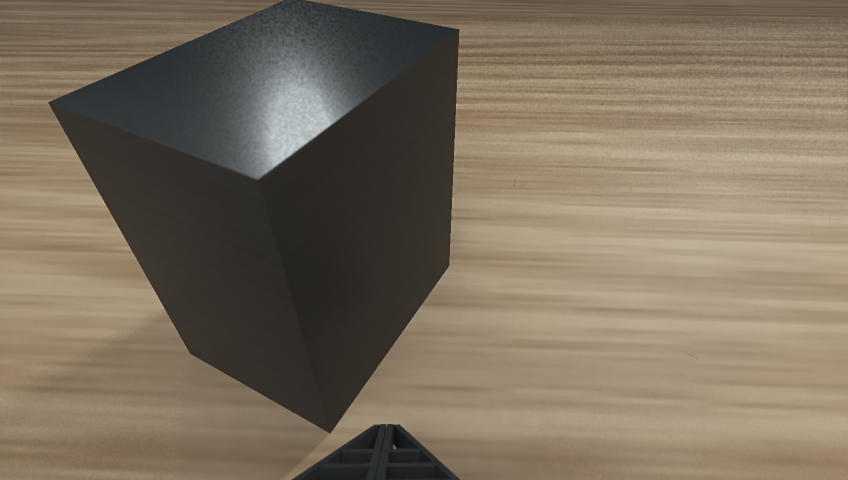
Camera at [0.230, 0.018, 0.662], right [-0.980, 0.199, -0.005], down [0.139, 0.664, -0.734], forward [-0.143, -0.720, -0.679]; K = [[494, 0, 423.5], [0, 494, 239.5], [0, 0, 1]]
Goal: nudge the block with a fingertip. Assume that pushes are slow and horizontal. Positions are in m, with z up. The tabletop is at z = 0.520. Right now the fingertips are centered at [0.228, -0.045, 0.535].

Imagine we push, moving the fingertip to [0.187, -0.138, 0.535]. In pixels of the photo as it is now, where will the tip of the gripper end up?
[453, 201]

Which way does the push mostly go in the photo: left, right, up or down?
up

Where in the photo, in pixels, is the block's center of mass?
[310, 209]

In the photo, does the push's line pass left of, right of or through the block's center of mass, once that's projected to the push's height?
Right of it

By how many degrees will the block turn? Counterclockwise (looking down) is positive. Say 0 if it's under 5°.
18

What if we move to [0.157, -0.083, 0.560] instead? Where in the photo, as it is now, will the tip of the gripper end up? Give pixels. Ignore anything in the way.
[595, 233]

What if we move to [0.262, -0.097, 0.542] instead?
[259, 289]

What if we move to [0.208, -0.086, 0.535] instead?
[430, 305]

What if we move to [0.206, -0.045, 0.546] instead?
[469, 397]

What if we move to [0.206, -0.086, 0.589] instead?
[439, 167]
